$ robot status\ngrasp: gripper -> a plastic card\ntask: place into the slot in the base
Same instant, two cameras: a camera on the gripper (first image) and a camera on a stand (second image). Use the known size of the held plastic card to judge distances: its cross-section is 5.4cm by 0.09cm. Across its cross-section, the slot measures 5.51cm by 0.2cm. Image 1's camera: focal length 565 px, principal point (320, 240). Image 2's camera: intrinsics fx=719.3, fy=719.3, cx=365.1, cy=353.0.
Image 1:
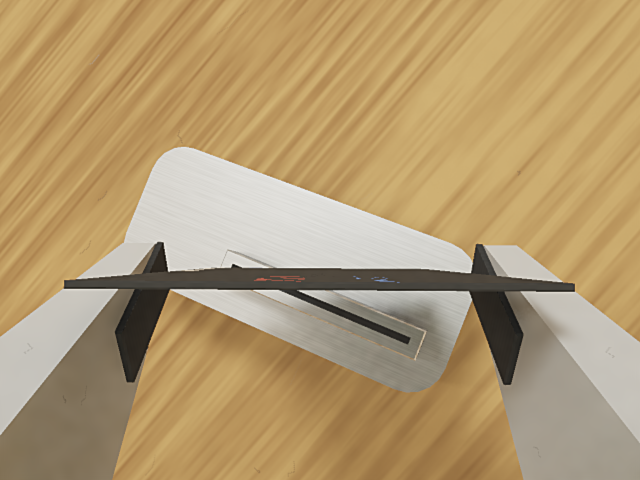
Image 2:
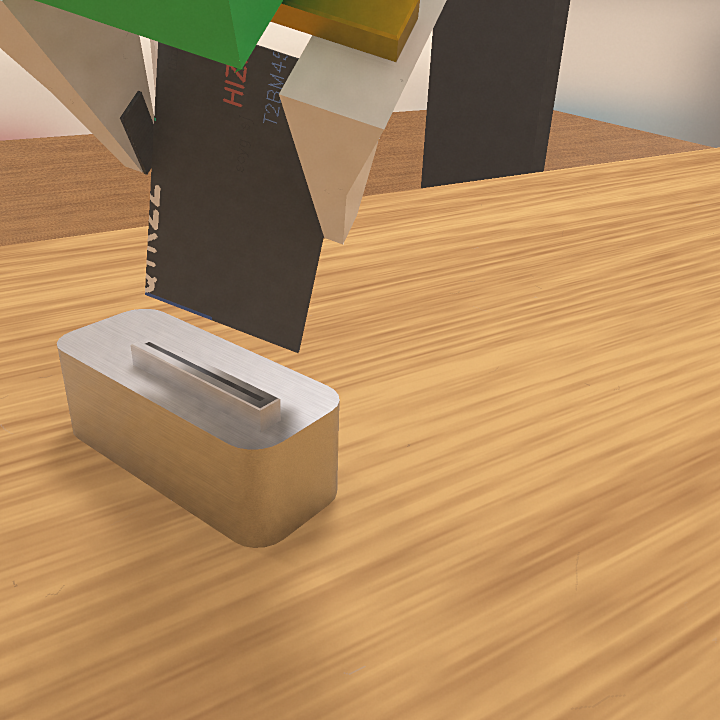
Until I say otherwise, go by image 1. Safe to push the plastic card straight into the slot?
Not yet. Swing the plastic card's rear end 12° left and 5° up in the image, pivoting on its leading end. Roll it 21° clockwise, as seen from its rear end. Move the plastic card 4 mm left and 8 mm down in the image. Then guide it straight in.
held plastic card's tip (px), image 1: (319, 269)
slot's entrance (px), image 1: (316, 302)
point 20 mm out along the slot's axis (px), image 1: (298, 301)
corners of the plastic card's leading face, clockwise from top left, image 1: (220, 267), (419, 268), (419, 272), (220, 270)
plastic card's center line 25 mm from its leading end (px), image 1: (319, 272)
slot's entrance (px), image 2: (201, 369)
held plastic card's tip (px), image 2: (221, 323)
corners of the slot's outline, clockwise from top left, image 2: (145, 344), (149, 342), (264, 398), (259, 400)
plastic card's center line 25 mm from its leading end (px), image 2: (229, 255)
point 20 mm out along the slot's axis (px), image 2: (196, 312)
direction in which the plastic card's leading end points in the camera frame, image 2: [-0.22, 0.79, 0.58]
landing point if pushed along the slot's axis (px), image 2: (223, 359)
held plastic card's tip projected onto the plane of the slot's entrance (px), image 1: (329, 272)
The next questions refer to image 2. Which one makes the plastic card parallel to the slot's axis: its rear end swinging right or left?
left
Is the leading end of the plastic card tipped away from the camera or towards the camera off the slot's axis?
away
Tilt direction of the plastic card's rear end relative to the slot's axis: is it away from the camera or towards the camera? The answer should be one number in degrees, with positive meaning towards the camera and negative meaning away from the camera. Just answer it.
+10
